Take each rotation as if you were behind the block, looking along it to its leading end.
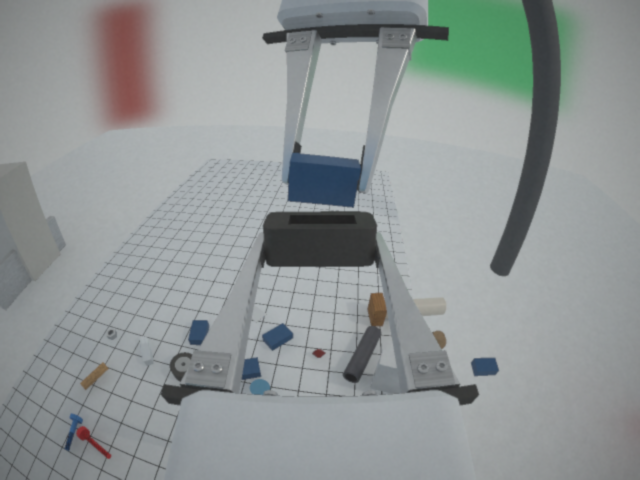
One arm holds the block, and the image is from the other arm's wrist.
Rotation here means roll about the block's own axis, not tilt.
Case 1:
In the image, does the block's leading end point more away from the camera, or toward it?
away
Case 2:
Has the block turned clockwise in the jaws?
no
